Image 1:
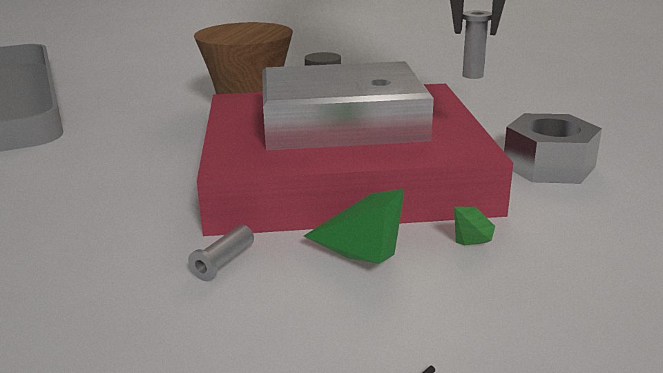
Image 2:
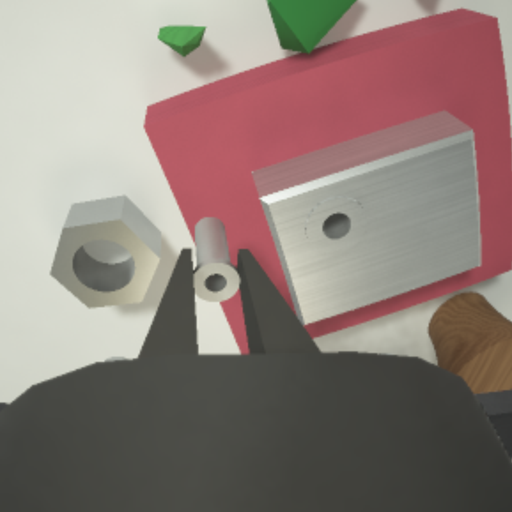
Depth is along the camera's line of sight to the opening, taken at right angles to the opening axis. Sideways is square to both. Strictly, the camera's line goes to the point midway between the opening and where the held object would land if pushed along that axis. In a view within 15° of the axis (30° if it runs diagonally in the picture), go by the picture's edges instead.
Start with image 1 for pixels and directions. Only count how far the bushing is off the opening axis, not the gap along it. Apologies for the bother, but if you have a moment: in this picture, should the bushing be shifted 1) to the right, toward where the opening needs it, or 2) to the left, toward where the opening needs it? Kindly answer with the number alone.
2

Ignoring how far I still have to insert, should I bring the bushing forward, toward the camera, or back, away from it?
I should bring it back.
